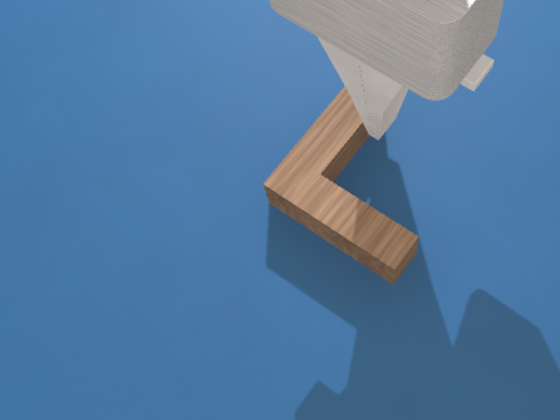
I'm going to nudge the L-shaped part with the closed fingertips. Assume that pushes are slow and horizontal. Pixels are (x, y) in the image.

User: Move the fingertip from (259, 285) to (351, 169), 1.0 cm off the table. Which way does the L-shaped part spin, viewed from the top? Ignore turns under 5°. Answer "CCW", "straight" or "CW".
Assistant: straight
